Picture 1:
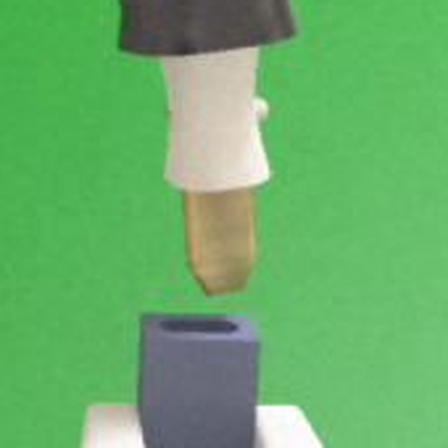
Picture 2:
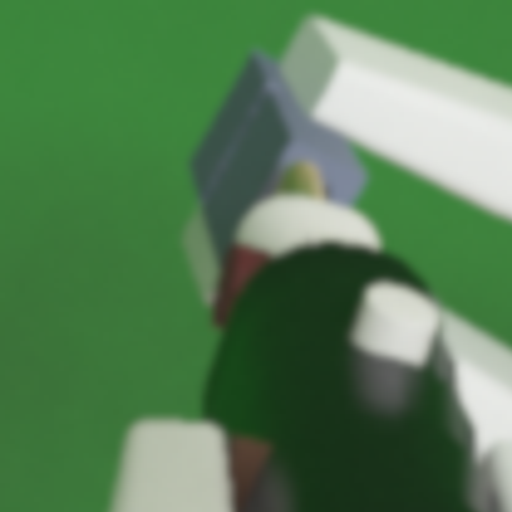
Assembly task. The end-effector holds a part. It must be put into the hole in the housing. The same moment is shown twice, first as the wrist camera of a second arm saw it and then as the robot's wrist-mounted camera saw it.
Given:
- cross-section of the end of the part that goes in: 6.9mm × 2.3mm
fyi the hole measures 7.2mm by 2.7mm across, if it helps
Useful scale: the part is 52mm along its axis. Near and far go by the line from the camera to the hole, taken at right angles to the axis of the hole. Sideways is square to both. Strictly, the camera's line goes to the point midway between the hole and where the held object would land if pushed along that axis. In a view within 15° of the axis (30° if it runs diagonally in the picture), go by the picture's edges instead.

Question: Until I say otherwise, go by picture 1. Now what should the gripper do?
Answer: Tilt the part's rear end 7° right, pivoting on its tip. Twist it 12° clockwise, as seen from its rear end. Move the part 2.1 mm left and 2.6 mm towards the camera. Then slide it straight in.
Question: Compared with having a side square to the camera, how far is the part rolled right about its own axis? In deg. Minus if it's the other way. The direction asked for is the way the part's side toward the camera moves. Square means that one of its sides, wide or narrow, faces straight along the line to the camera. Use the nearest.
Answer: 19
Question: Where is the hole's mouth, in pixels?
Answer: (199,326)
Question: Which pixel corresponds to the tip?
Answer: (224,291)
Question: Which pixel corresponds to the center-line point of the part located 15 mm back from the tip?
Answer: (213,134)
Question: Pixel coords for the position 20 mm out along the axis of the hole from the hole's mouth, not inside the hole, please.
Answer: (209,111)
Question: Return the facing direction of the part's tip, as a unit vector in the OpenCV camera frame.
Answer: [0.09, 0.98, 0.19]
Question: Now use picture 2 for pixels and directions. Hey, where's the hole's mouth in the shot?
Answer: (292,223)
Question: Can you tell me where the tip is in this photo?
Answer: (287,189)
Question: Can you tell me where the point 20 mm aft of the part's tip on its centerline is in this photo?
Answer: (315,338)
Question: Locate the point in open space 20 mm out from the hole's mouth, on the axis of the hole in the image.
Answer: (339,341)
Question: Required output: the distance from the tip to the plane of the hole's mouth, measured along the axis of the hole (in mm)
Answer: 2.5
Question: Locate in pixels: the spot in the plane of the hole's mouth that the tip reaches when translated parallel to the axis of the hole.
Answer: (282,176)
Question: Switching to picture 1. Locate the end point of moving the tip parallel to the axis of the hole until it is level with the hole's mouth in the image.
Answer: (223,316)
